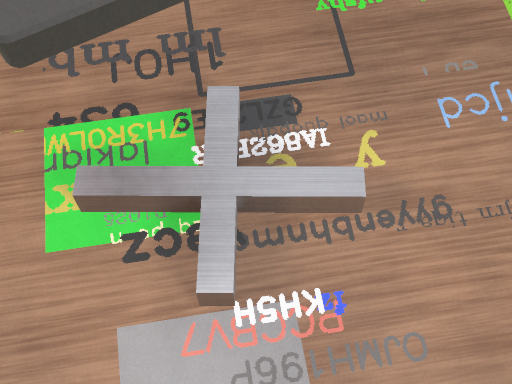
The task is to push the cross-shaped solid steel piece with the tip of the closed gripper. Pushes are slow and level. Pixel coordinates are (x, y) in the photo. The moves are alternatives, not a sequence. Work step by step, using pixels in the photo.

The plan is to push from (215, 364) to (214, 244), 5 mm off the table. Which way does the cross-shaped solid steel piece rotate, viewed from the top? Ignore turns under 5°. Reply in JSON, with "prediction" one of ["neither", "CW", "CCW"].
Center of mass: (220, 189)
Looking along the push, its line passes 3 mm left of the center of mass.
That leaves almost no lever to turn it.
Answer: {"prediction": "neither"}

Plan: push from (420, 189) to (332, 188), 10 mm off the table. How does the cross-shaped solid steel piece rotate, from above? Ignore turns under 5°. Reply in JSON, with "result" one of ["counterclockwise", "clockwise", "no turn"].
Center of mass: (220, 189)
The line of the push goes through the center of mass.
That leaves almost no lever to turn it.
Answer: {"result": "no turn"}

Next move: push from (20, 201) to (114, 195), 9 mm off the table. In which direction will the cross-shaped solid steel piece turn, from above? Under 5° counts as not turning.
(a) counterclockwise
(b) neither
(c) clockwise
Center of mass: (220, 189)
The line of the push goes through the center of mass.
That leaves almost no lever to turn it.
Answer: b
